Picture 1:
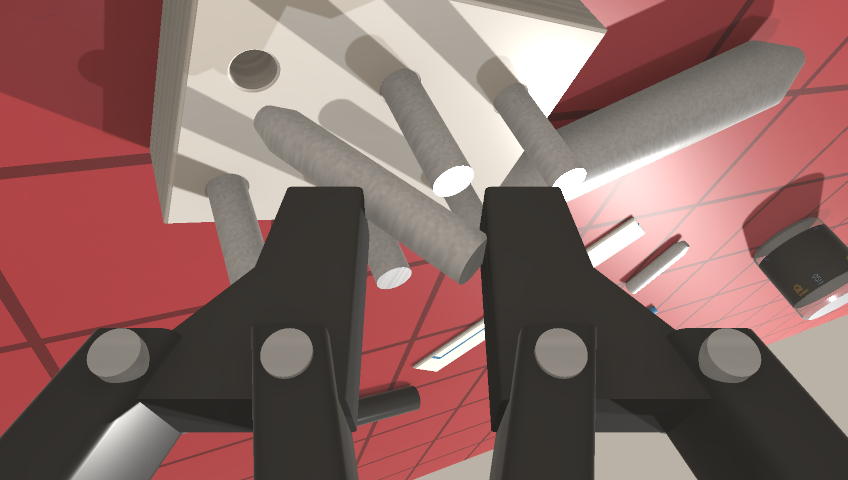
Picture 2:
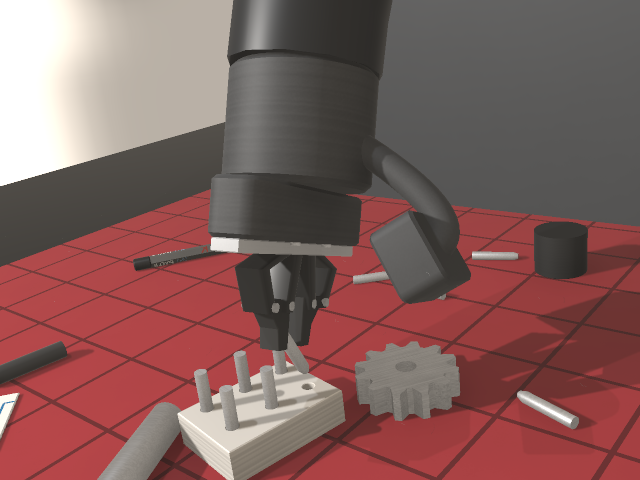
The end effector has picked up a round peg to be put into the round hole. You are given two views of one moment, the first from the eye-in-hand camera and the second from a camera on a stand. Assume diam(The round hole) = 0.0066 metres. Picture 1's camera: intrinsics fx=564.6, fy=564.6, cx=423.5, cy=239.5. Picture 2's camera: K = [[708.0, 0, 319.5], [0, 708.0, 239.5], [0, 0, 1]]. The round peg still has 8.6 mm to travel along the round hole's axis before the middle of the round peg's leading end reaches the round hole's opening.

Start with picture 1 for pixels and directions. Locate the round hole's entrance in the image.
[254, 71]
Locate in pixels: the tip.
[265, 118]
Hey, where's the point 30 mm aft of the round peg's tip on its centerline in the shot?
[443, 239]
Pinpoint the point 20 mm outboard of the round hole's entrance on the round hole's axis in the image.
[291, 173]
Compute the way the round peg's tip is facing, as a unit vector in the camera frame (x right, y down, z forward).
[-0.78, -0.54, 0.33]
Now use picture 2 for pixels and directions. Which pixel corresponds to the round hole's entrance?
[308, 386]
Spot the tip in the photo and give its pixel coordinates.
[305, 370]
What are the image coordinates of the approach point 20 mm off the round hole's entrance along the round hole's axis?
[303, 352]
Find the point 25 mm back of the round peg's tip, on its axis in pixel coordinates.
[288, 344]
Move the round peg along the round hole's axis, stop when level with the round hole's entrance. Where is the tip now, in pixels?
[307, 385]
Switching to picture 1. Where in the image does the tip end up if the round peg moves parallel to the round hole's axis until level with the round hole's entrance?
[250, 78]
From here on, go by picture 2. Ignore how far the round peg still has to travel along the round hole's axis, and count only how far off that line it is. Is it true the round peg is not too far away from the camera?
No
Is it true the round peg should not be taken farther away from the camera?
Yes
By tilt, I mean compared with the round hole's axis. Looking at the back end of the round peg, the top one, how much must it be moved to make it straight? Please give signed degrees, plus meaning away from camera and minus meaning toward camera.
+25.0°
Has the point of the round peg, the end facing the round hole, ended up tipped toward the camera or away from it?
Away from it
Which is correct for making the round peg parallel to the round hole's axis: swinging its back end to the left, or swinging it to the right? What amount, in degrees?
Right, 15.1°
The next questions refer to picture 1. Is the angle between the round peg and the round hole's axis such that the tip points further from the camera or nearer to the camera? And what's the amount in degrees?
Nearer, 2.2°
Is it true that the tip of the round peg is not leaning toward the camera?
No
